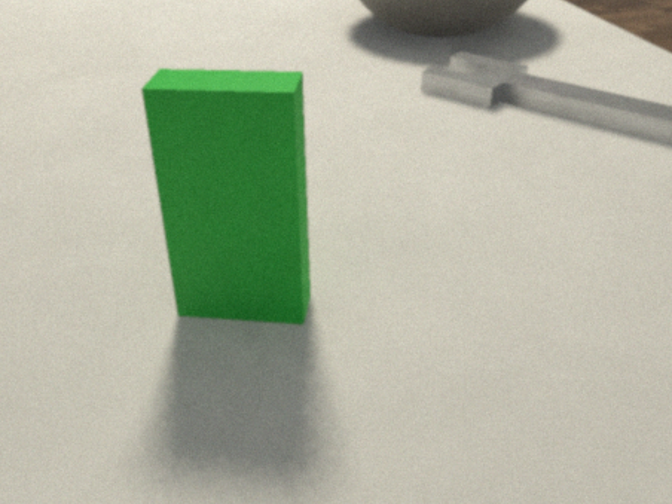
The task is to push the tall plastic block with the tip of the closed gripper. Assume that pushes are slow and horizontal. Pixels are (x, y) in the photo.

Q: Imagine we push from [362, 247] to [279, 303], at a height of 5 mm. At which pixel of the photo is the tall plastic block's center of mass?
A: [235, 203]

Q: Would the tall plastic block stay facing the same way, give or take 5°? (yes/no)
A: no
